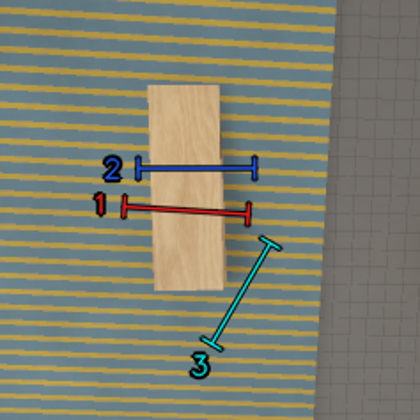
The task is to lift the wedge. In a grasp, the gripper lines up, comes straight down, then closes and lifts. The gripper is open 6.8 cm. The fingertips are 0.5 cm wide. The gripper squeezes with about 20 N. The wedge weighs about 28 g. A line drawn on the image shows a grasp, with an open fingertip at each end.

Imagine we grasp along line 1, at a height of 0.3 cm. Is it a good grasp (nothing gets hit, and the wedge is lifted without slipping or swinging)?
Yes.
